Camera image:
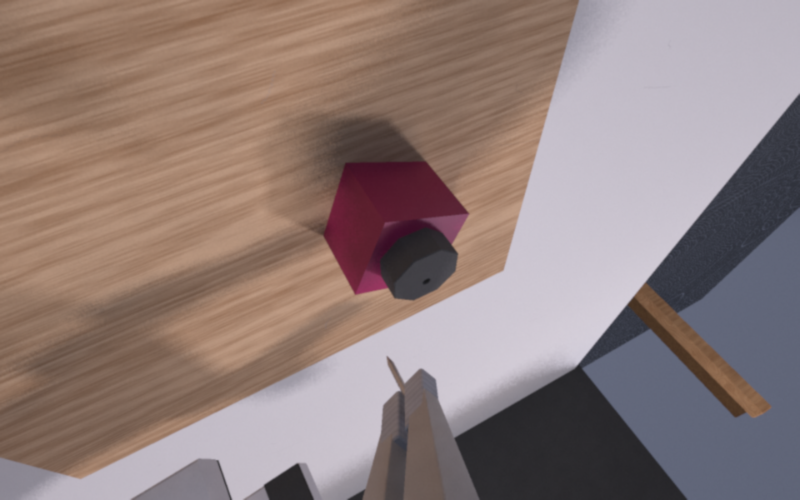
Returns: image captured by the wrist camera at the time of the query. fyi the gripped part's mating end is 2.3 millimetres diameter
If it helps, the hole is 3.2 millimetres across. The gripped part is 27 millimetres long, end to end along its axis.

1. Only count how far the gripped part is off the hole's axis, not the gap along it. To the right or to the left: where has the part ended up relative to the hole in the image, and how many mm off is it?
To the left, 25.9 mm
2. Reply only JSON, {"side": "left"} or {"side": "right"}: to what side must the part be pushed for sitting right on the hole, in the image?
{"side": "right"}
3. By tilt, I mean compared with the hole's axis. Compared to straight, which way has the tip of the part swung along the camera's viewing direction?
Away from the camera
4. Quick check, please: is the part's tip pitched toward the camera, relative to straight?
No
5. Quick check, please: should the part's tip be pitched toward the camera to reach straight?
Yes
